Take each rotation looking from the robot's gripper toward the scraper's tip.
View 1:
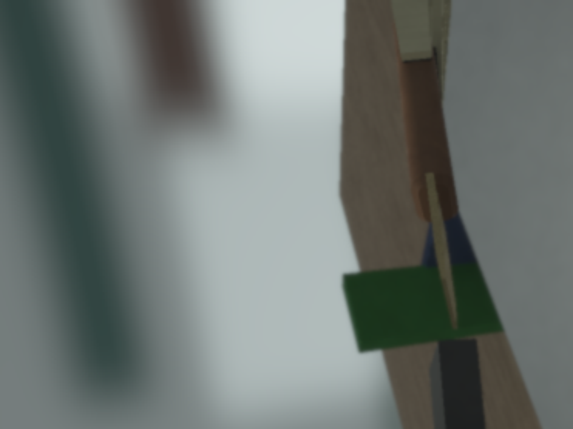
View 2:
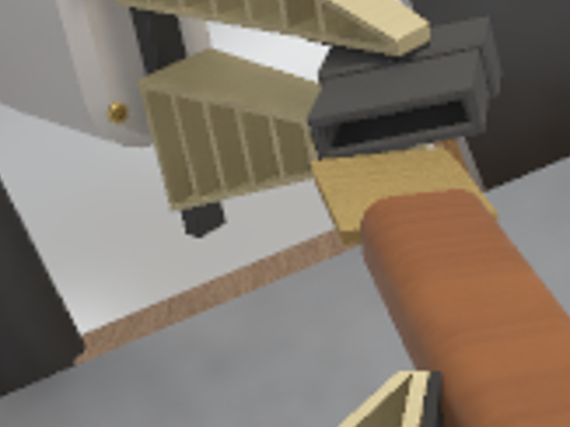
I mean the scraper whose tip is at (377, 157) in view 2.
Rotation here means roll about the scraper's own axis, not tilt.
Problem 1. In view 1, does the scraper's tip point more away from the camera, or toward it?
toward
